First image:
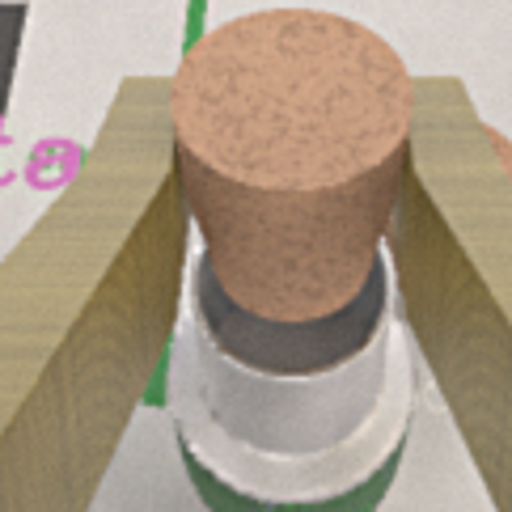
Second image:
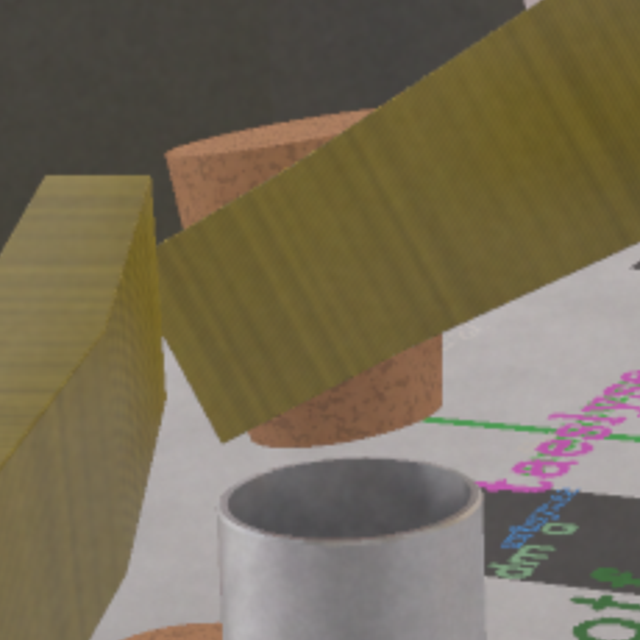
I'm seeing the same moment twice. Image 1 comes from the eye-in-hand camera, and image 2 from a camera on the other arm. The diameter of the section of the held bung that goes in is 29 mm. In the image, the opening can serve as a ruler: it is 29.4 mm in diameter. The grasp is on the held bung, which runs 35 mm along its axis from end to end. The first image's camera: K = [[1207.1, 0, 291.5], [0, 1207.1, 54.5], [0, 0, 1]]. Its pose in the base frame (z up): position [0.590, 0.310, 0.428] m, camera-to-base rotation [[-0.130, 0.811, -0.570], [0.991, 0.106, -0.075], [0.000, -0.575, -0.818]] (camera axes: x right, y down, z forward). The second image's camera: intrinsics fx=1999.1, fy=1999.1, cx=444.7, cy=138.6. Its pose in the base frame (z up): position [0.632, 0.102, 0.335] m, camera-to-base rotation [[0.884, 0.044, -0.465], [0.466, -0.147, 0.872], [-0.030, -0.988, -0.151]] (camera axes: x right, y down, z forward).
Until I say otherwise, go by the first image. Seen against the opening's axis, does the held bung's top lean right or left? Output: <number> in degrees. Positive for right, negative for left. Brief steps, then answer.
Leading end at (291, 251)
30 mm back along its center line: (291, 119)
If it were straight, that would be at (291, 147)
The difference has a component of 0.0 px right
At about 7.8 px/mm, that's 0.0 / 7.8 = 0.0 mm
Its top leans asin(0.0 / 30) = 0° that way
Final answer: 0
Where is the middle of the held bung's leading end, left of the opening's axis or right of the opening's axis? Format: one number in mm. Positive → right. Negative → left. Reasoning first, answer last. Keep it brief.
Leading end at (291, 251), opening at (291, 279)
Gap along the axis ≈ 9.6 mm
Pushed straight in, it lands at (291, 279)
Its miss has a component of 0.0 px left
Scale that way ≈ 6.5 px/mm
Offset = 0.0 / 6.5 = 0.0 mm
Final answer: 0.0
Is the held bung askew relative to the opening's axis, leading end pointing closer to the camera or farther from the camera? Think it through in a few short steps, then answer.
If it were straight, the held bung would be seen about 26° from end-on
It's seen about 34° from end-on
Its top leans 34 - 26 = 8° farther from the camera, so its leading end points closer to the camera
Final answer: closer
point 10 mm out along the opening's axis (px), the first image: (291, 250)
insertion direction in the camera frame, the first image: [0.00, 0.57, 0.82]
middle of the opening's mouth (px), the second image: (349, 496)
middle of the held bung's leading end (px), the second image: (346, 419)
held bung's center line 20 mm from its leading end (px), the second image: (317, 255)
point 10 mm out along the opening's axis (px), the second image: (346, 415)
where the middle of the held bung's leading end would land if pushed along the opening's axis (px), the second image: (349, 496)
